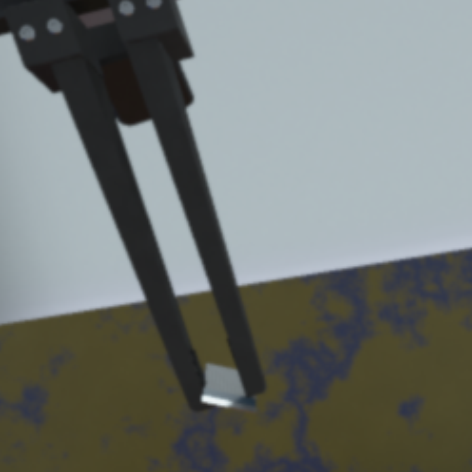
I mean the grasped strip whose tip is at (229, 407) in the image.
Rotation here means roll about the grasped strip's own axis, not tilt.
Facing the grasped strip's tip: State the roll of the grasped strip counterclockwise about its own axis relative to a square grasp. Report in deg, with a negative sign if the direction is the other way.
-31
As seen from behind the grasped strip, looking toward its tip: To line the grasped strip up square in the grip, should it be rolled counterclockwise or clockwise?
Clockwise
